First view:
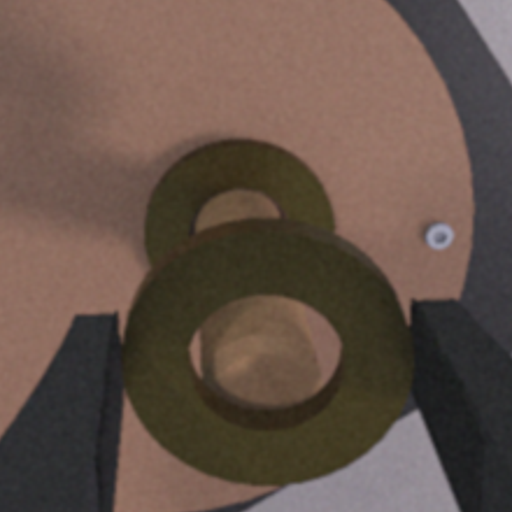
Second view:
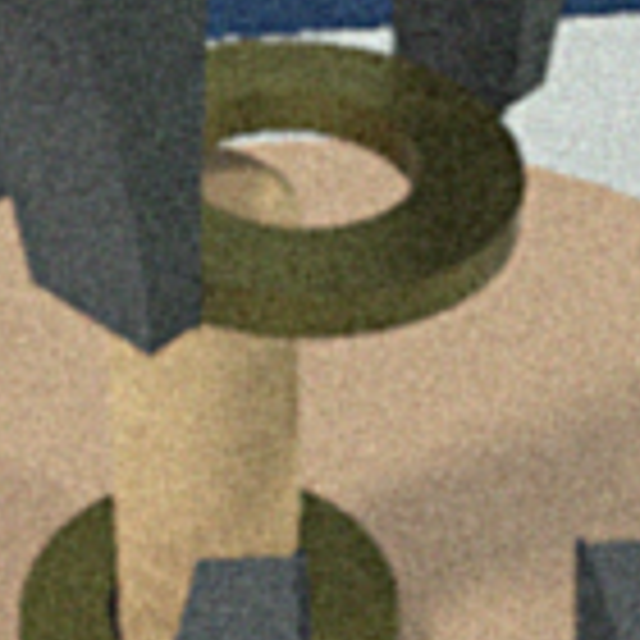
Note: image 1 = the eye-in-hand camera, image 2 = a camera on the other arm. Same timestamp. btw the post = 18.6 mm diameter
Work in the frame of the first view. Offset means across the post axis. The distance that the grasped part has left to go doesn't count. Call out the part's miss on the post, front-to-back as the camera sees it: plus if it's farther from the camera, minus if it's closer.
-11.7 mm
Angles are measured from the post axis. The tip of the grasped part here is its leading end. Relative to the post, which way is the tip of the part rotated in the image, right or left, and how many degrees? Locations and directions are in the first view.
Right, 3 degrees
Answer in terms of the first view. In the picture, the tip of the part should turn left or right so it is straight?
left
